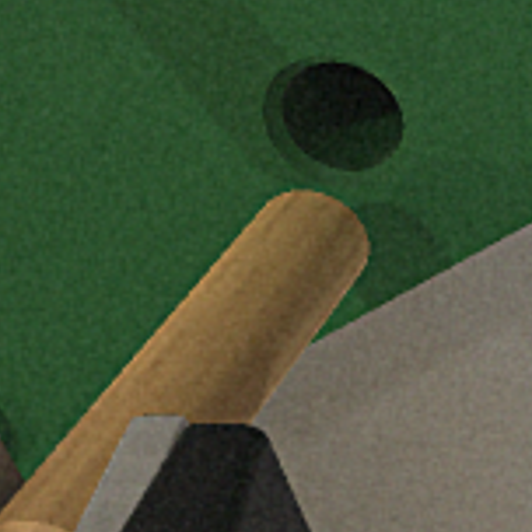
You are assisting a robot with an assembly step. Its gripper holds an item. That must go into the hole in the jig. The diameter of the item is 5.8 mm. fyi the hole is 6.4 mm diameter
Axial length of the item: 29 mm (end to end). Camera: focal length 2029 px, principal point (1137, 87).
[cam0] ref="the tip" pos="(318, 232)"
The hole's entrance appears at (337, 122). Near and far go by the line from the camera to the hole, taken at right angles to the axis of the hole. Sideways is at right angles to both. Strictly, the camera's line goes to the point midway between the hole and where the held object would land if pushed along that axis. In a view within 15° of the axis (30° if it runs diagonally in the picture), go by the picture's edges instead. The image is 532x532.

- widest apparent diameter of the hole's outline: 128 px
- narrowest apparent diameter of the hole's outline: 103 px
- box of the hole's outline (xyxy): [276, 67, 398, 176]
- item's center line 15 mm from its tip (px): (189, 395)
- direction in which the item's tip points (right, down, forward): [0.02, -0.42, 0.91]
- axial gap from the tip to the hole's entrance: 3.9 mm
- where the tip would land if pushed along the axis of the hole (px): (346, 197)
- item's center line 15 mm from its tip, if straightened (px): (189, 395)
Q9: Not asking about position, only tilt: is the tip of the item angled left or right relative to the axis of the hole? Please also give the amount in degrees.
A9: 0.0°
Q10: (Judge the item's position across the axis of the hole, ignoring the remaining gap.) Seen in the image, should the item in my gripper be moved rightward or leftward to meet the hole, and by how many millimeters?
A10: Leftward, 2.8 mm
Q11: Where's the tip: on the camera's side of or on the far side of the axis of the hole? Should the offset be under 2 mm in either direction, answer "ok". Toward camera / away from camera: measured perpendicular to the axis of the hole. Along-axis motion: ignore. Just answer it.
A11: far side
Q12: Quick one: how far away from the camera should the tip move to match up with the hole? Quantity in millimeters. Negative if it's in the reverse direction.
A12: -3.5
